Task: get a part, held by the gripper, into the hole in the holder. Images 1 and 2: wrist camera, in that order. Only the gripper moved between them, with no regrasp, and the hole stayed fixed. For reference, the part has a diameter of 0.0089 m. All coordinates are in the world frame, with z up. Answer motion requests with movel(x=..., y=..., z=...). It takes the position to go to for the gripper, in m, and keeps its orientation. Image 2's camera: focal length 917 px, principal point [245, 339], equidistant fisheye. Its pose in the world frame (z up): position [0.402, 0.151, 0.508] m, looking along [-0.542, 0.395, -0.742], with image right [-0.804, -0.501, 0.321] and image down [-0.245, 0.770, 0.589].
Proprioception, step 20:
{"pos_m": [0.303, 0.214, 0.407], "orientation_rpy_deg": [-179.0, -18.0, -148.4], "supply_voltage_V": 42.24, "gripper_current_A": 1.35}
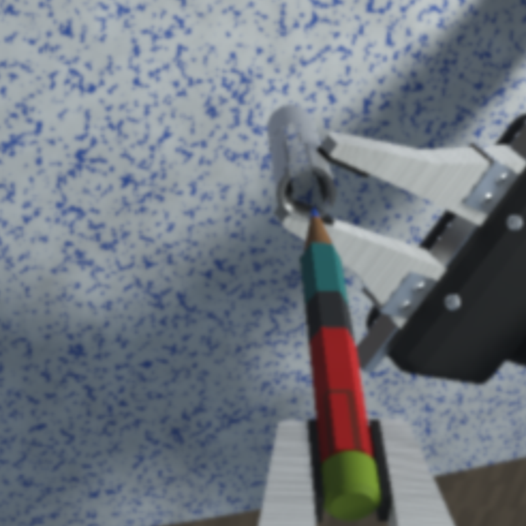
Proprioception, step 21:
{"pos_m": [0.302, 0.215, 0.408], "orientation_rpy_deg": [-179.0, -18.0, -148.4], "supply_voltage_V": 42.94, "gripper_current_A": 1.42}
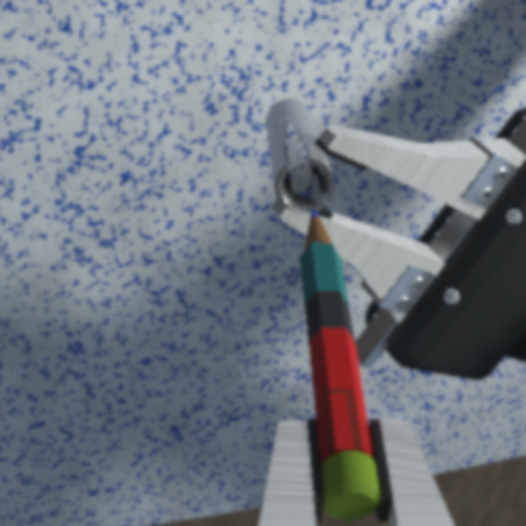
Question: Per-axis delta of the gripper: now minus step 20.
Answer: [-0.001, 0.001, 0.001]

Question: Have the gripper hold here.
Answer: movel(x=0.302, y=0.215, z=0.408)
